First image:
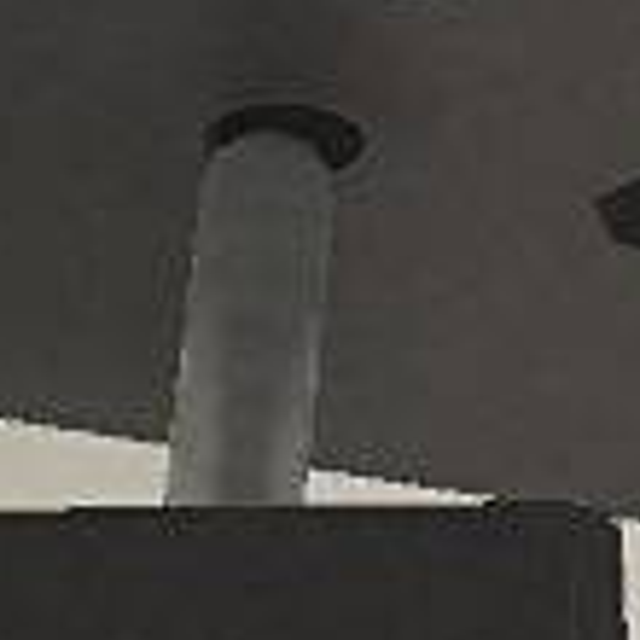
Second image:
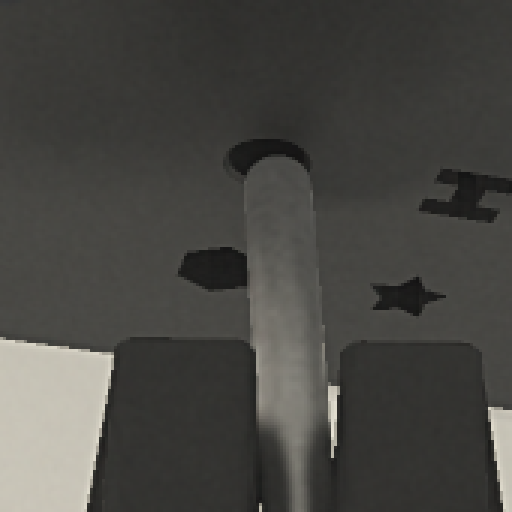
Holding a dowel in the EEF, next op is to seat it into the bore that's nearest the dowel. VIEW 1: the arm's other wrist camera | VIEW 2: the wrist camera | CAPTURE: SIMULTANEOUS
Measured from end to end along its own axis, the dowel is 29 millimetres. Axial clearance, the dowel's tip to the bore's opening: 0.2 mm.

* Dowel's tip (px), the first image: (273, 143)
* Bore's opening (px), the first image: (289, 148)
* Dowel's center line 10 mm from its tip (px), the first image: (248, 370)
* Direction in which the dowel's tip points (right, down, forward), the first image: [0.09, -0.79, 0.61]
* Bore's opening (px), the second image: (267, 163)
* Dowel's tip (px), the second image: (275, 161)
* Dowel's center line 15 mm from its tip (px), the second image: (287, 341)
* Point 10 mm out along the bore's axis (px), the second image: (263, 281)
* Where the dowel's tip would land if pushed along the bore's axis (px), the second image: (276, 159)
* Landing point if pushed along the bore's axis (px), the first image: (273, 139)
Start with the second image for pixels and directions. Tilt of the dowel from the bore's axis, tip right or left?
Left
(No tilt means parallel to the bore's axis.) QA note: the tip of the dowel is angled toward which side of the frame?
Left
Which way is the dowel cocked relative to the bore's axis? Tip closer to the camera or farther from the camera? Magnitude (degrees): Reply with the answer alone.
0.4° farther
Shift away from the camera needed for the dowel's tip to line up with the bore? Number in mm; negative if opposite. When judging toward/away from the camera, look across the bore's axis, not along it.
1
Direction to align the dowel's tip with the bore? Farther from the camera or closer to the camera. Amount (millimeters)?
1 mm farther
